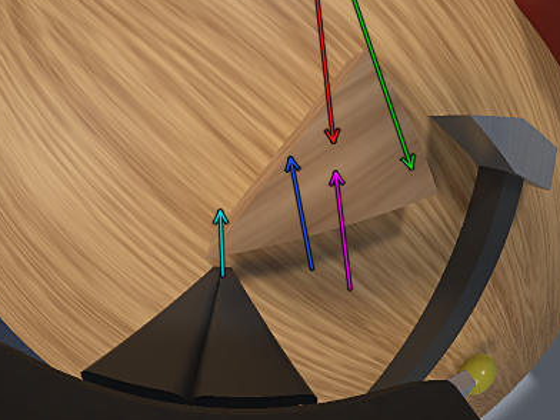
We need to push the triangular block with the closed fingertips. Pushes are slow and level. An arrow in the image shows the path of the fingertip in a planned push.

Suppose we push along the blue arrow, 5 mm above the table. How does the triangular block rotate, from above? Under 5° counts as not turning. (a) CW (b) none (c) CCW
a
